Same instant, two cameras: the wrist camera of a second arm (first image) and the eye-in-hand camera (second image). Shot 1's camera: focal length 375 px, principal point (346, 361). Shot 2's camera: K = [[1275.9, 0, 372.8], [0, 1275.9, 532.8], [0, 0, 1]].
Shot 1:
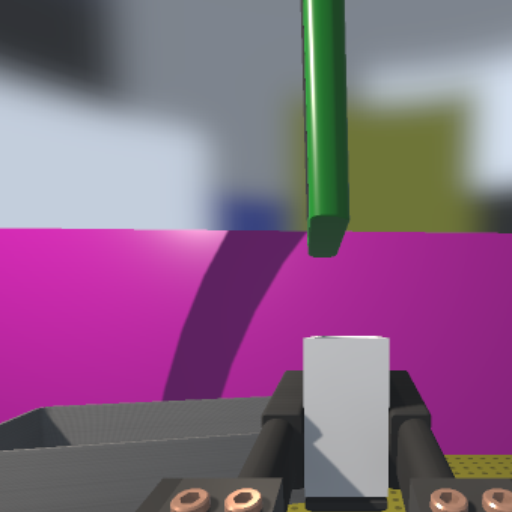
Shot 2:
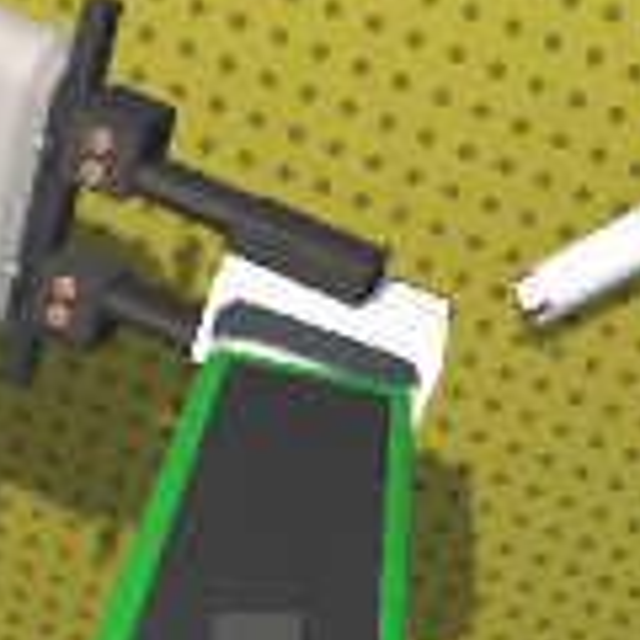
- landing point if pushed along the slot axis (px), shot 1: (326, 336)
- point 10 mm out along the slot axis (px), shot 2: (311, 378)
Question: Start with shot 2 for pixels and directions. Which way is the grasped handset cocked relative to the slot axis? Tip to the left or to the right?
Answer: left
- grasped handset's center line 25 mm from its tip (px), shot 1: (323, 158)
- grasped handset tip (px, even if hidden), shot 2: (308, 389)
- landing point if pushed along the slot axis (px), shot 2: (323, 336)
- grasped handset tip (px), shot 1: (325, 241)
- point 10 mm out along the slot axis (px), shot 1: (346, 304)
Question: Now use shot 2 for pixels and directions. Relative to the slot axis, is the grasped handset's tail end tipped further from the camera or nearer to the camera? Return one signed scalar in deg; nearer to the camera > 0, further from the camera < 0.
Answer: +1
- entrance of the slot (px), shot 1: (346, 336)
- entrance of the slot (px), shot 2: (316, 360)
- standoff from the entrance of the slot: 29.6 mm
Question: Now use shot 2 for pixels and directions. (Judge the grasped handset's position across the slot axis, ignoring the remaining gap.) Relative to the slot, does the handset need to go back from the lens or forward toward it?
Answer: Back from the lens, 6.4 mm.
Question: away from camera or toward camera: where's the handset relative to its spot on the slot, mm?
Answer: toward camera, 6.4 mm
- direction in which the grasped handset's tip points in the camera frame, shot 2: [0.04, -0.50, 0.86]
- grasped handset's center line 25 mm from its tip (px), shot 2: (297, 441)
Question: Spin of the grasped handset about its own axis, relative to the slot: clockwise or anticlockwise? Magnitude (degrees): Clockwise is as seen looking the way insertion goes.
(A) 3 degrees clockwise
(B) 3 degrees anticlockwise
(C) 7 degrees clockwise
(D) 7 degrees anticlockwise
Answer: D
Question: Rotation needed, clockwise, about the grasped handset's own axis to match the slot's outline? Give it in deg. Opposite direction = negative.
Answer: +7
